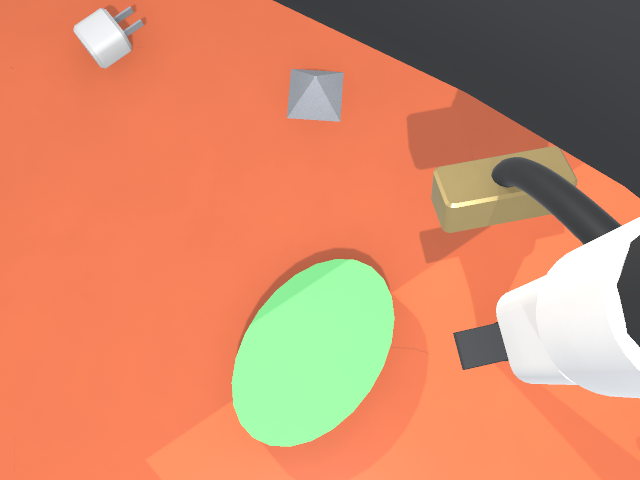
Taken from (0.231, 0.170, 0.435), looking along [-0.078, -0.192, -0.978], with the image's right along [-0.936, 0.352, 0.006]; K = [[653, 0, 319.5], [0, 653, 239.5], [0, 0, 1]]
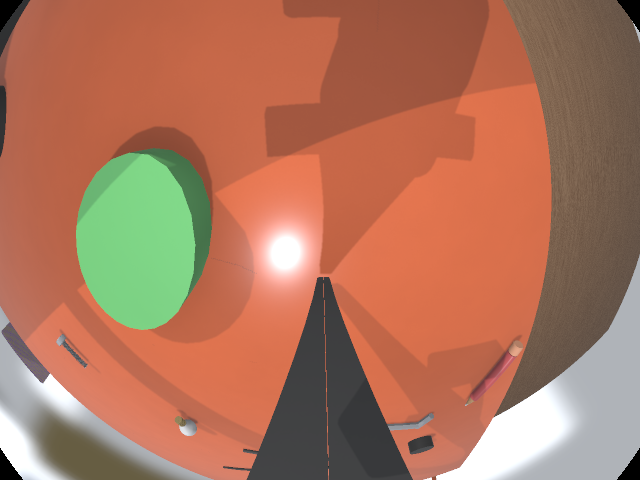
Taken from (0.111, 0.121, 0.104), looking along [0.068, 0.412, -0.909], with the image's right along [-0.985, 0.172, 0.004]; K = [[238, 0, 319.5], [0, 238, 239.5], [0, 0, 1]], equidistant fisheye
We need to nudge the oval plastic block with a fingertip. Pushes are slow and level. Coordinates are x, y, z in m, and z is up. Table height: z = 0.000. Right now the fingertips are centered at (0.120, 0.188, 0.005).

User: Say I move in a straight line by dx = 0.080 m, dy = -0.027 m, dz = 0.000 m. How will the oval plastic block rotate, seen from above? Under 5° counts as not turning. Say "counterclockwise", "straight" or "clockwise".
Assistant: straight

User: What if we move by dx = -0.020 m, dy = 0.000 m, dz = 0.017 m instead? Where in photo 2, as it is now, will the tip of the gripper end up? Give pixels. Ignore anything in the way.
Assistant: (367, 295)

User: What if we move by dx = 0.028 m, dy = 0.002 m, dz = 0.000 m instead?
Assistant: (271, 290)
